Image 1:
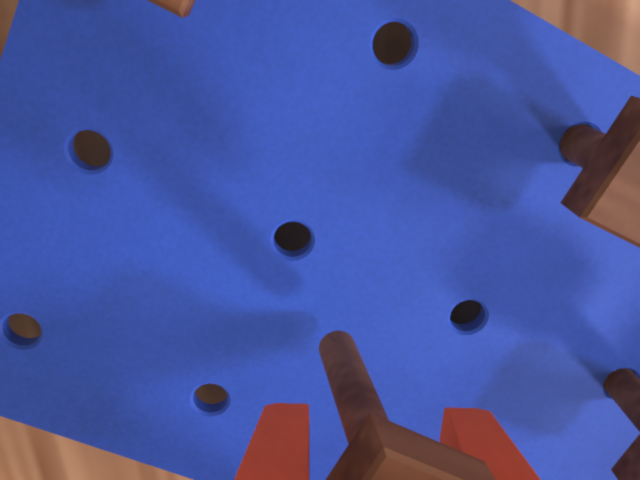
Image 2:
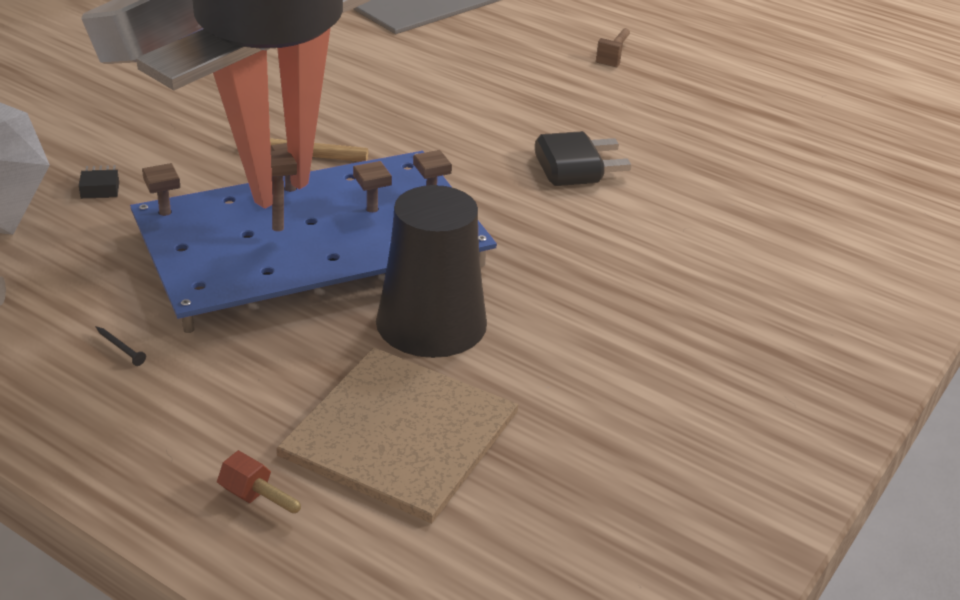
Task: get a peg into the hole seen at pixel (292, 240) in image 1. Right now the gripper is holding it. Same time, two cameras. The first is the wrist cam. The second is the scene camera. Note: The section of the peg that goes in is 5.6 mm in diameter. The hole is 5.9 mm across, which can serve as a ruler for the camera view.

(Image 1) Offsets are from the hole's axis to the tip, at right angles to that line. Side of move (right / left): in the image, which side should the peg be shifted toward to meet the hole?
Left

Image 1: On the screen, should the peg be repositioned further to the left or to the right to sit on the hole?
It should be repositioned further to the left.

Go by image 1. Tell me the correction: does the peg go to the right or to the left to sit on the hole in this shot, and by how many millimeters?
To the left, 4.6 millimeters

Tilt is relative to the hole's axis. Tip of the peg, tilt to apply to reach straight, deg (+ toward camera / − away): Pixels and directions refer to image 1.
2°

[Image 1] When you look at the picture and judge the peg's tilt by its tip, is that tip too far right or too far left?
The tip is too far left.

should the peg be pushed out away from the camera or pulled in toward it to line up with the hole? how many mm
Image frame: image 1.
pulled in toward the camera, 15.4 mm

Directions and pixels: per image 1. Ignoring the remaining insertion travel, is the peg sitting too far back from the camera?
Yes.

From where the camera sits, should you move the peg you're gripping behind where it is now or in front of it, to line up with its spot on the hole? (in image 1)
In front
